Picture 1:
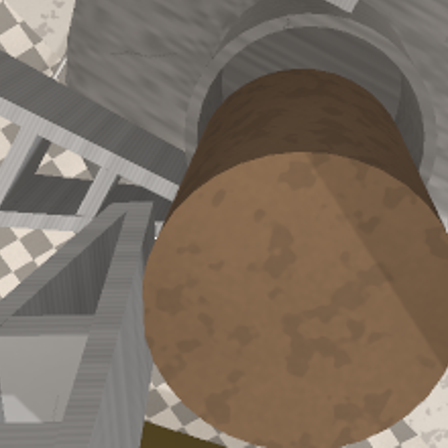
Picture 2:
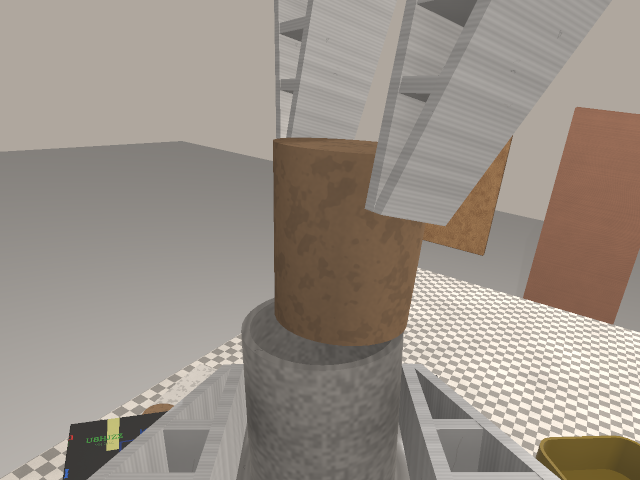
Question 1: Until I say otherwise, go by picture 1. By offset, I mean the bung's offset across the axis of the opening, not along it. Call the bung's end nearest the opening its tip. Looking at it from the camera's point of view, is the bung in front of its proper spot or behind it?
behind

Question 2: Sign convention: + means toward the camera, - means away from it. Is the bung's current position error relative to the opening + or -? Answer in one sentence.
The error is -.

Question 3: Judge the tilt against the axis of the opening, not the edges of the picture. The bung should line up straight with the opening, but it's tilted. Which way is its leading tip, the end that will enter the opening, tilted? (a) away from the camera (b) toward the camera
b

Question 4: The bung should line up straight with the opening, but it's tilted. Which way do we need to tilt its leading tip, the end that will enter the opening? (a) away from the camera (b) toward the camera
a

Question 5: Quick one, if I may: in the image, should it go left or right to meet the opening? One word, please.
right
